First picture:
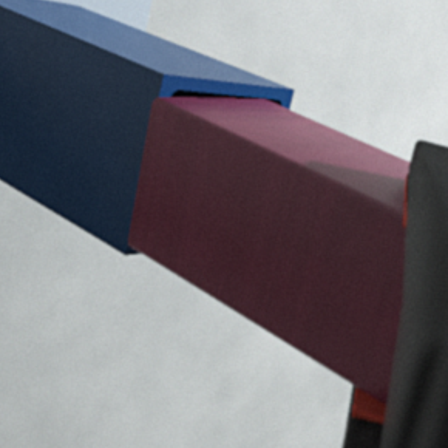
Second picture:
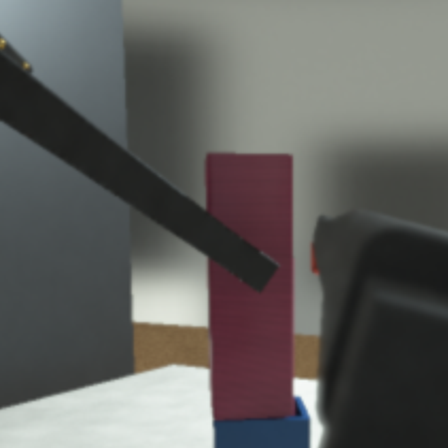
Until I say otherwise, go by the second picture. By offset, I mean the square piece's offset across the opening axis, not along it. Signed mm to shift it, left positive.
-4.1 mm

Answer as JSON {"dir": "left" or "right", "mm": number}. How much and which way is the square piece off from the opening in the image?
{"dir": "left", "mm": 4.1}

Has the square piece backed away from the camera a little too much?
No

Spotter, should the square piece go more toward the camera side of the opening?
No
